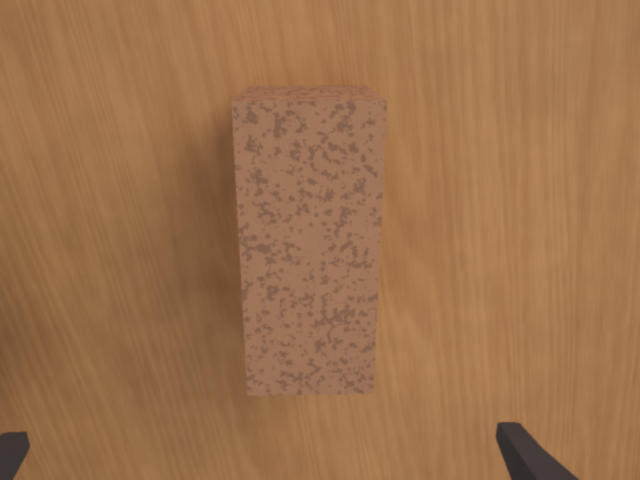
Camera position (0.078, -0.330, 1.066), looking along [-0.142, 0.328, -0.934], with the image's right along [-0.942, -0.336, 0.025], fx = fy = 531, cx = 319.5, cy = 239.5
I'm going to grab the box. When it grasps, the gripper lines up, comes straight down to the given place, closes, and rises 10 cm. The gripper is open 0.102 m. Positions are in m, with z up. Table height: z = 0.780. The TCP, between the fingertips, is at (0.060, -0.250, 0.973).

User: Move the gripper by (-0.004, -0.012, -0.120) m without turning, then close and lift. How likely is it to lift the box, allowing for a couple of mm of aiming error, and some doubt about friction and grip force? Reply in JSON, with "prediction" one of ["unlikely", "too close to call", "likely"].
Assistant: {"prediction": "too close to call"}

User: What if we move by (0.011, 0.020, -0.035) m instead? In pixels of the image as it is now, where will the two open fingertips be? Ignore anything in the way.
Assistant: (40, 394) and (393, 387)
